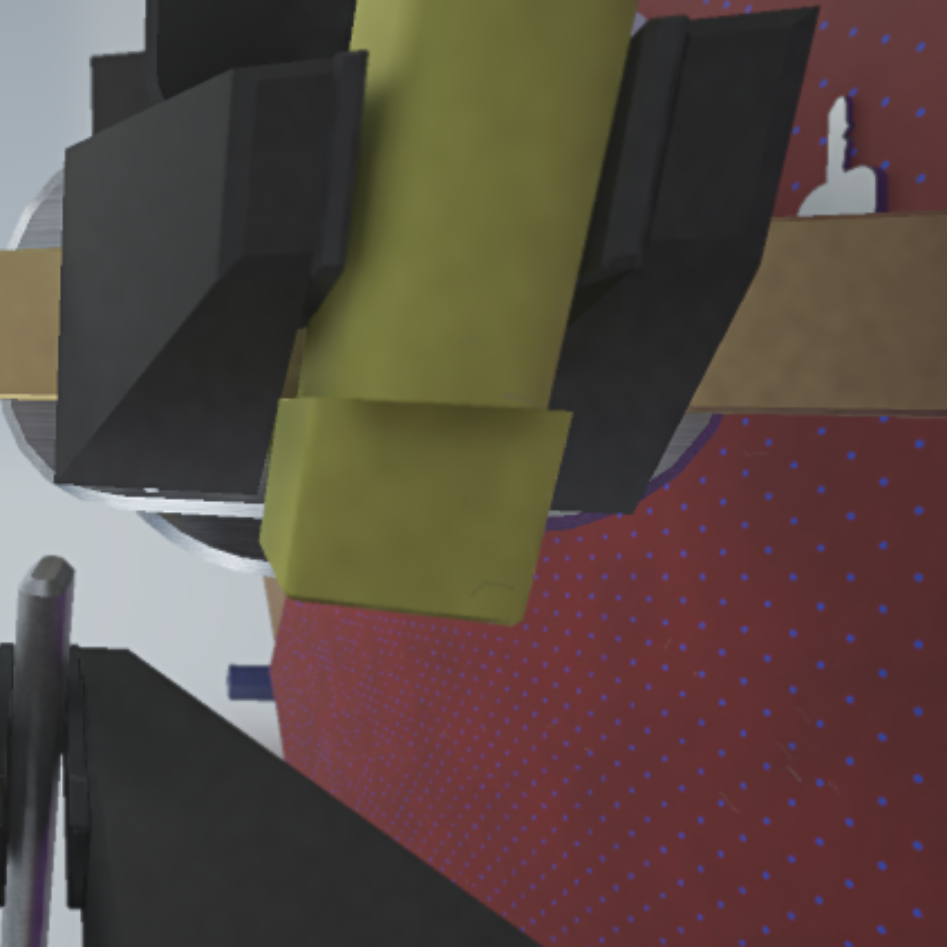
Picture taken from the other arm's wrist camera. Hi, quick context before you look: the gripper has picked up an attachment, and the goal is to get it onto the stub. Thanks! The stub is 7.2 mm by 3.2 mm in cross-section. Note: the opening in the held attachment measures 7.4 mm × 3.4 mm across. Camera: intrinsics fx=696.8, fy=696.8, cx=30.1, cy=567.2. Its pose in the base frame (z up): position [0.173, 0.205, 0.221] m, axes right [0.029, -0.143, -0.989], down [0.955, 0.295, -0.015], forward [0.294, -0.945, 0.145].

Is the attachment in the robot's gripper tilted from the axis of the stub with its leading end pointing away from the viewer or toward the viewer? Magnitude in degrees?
toward, 4°
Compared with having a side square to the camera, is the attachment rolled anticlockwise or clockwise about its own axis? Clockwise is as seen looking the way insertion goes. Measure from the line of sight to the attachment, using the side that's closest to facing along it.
anticlockwise
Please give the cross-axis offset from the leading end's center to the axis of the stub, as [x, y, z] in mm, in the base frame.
[-1.4, -6.6, 17.5]
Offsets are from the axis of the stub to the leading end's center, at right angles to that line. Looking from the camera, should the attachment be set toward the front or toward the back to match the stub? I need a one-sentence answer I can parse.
It should be set toward the back.
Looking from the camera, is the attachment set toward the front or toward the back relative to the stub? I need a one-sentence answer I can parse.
It is set toward the front.
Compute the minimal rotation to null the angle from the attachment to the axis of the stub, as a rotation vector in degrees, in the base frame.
[0, 0, -4]
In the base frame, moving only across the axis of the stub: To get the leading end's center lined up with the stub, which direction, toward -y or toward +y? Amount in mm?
-y, 6.6 mm
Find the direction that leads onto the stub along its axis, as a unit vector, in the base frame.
[1.00, 0.00, 0.08]
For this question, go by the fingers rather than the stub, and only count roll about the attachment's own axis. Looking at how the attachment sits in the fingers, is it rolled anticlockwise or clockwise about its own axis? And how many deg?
anticlockwise, 4°
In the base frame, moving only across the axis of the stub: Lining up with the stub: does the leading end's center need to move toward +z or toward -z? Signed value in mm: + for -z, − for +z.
-17.5
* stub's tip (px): (48, 566)
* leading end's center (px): (364, 578)
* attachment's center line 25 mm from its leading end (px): (462, 37)
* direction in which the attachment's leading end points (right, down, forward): [-0.06, 0.97, 0.24]
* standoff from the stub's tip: 3.1 mm
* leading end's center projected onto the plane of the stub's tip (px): (353, 632)
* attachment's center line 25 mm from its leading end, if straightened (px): (481, 18)
